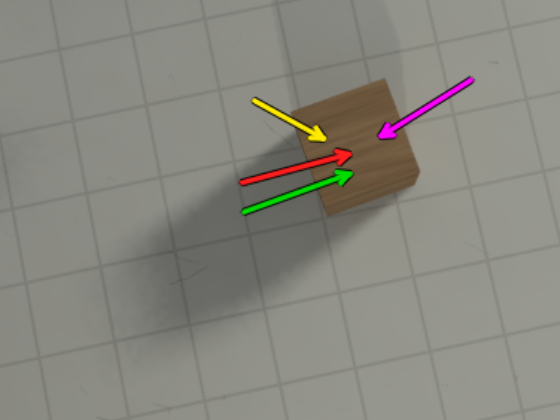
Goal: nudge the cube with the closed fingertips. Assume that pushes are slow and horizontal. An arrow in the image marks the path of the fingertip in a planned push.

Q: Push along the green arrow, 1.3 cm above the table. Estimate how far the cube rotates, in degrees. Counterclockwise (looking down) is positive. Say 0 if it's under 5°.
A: 15
